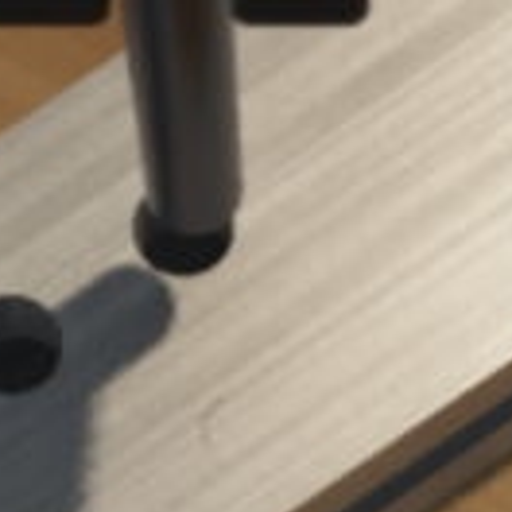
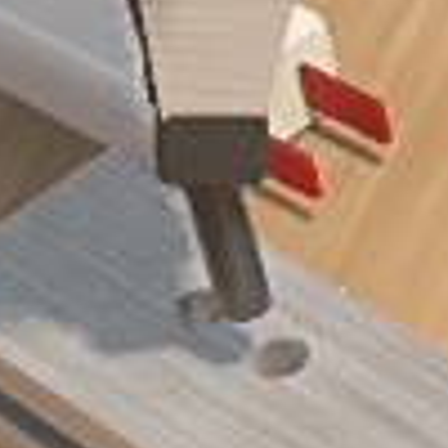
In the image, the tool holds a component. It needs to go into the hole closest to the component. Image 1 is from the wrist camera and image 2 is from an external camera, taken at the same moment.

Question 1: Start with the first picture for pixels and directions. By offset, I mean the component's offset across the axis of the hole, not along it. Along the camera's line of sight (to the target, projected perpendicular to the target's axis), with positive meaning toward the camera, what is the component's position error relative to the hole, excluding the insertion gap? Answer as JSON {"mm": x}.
{"mm": 2.1}
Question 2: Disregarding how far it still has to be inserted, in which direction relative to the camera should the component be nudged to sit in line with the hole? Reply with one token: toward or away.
away
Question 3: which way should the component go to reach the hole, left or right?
left
